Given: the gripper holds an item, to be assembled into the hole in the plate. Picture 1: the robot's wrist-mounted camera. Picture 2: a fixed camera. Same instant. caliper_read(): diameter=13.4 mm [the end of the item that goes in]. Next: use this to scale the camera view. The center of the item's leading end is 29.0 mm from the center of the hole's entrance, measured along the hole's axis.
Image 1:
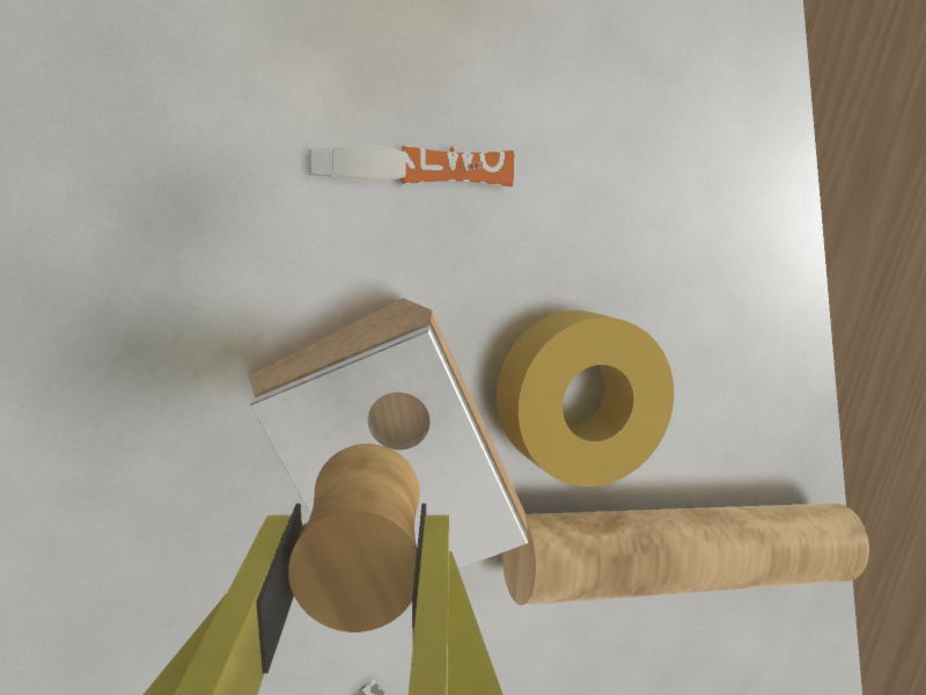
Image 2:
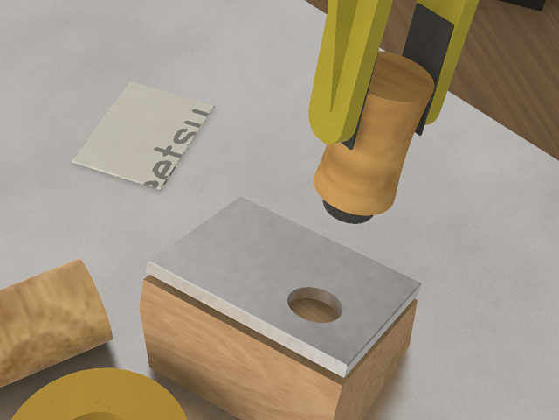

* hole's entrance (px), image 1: [398, 421]
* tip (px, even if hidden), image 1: [369, 482]
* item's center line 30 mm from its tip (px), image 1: [358, 547]
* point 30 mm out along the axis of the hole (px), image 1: [387, 479]
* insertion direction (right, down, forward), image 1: [0.00, -0.31, 0.95]
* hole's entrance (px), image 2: [315, 304]
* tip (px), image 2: [348, 206]
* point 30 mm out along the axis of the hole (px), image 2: [339, 208]
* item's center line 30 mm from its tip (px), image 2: [380, 108]
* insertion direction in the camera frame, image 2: [-0.18, 0.83, 0.53]
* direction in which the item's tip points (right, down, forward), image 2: [-0.20, 0.75, 0.62]
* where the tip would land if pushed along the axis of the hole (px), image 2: [324, 298]
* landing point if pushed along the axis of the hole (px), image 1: [382, 425]
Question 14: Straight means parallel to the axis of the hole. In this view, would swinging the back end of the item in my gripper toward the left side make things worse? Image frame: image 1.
No
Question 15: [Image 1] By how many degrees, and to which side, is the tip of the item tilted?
2° to the left
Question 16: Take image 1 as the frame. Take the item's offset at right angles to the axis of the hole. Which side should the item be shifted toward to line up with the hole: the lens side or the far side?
the lens side
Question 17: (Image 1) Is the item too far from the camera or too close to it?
Too far from the camera, by 1.9 mm.
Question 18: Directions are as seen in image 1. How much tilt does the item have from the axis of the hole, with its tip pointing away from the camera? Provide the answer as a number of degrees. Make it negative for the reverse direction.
7
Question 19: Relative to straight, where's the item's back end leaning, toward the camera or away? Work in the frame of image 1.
It's leaning toward the camera.
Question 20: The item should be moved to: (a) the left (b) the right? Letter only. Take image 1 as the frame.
b
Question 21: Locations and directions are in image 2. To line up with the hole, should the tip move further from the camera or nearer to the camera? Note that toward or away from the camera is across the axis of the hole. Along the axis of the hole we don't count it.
nearer
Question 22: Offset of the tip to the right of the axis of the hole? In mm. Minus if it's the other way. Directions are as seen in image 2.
1.9
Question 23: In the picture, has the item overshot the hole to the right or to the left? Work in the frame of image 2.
It has overshot to the right.
